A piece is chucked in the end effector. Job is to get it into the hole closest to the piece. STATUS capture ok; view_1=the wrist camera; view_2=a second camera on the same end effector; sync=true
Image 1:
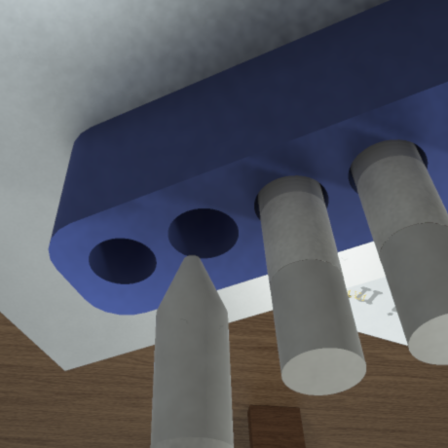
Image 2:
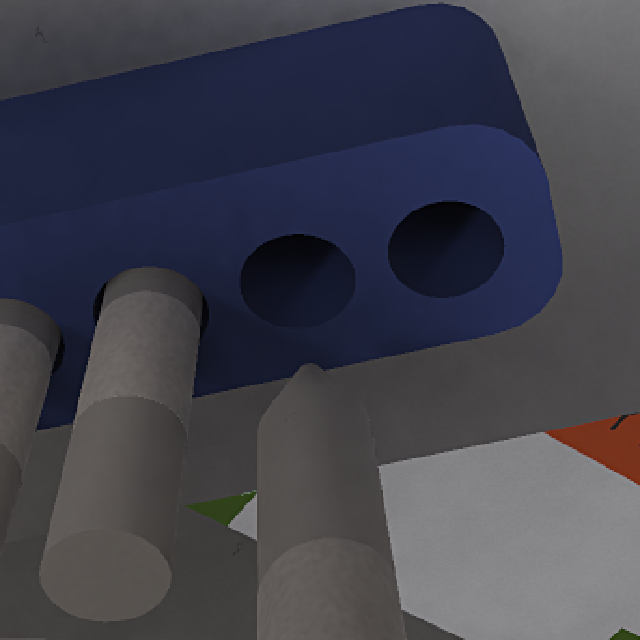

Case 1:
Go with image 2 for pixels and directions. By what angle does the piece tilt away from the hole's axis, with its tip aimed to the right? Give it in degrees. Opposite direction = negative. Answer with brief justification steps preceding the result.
Tip at (309, 375)
30 mm back along its center line: (326, 580)
If it were straight, that would be at (313, 625)
The difference has a component of 13.9 px to the right
At about 11.62 px/mm, that's 13.9 / 11.62 = 1.2 mm
Its tail end leans asin(1.2 / 30) = 2° that way, so its tip points to the left
=> -2

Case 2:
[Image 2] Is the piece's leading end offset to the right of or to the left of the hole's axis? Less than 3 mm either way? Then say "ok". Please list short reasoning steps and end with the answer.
Tip at (309, 375), hole at (297, 282)
Gap along the axis ≈ 10.4 mm
Pushed straight in, it lands at (309, 312)
Its miss has a component of 11.3 px to the right
Scale that way ≈ 8.45 px/mm
Offset = 11.3 / 8.45 = 1.3 mm
=> ok

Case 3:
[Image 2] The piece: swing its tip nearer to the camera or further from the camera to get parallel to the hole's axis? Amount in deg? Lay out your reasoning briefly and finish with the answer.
If it were straight, the piece would be seen about 43° from end-on
It's seen about 34° from end-on
Its tail end leans 43 - 34 = 9° nearer to the camera, so its tip points further from the camera
=> nearer, 9°

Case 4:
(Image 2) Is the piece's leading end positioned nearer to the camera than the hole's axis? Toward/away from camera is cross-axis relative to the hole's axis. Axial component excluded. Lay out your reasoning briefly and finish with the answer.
Image 2: tip at (309, 375), hole at (297, 282)
Image 1: tip at (191, 260), hole at (203, 234)
Let g be the gap along the axis, d the offset away from image 2's camera, and s the offset to the right in image 2
s ≈ 1.3 mm
In image 2 it looks 9.9 mm out along the axis: 0.62 g + 0.78 d - 0.01 s = 9.9
In image 1 it looks 4.4 mm out along the axis: 0.71 g - 0.7 d + 0.13 s = 4.4
Solving: g = 10.4 mm, d = 4.5 mm
=> no

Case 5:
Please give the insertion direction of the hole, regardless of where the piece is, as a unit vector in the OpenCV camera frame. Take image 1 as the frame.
[0.00, -0.65, 0.76]

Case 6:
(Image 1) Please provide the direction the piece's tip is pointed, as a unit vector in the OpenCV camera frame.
[0.01, -0.77, 0.64]

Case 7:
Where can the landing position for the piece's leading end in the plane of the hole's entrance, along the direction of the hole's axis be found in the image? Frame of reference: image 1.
(191, 219)
